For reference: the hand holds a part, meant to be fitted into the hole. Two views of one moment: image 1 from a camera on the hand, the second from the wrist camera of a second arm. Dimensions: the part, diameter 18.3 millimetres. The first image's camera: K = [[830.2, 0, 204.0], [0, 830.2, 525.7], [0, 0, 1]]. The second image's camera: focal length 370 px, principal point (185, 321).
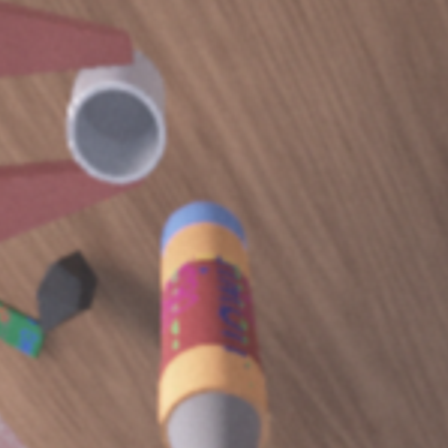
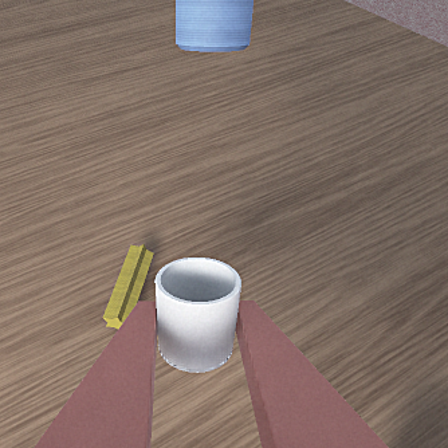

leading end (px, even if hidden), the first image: (203, 240)
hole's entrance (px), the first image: (116, 134)
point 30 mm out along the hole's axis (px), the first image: (111, 184)
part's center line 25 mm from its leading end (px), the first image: (207, 299)
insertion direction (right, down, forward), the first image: [-0.03, -0.72, 0.69]
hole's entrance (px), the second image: (198, 278)
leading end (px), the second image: (212, 48)
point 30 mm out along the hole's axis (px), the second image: (202, 179)
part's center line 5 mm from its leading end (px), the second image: (213, 22)
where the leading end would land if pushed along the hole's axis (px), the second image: (203, 244)
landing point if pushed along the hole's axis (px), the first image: (197, 141)
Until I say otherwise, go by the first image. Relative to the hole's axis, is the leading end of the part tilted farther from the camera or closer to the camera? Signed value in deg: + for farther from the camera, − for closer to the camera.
0
